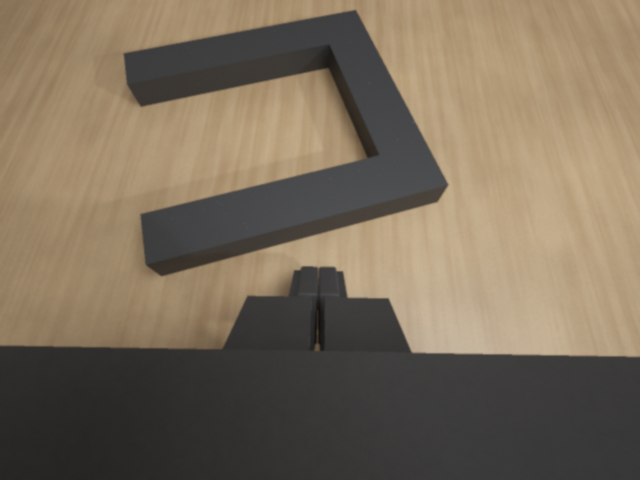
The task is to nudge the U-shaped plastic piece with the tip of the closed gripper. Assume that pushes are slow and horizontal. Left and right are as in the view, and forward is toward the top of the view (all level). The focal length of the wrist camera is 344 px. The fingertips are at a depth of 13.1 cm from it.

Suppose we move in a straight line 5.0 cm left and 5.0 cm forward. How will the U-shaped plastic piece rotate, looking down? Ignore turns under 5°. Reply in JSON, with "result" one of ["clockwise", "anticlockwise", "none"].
{"result": "clockwise"}
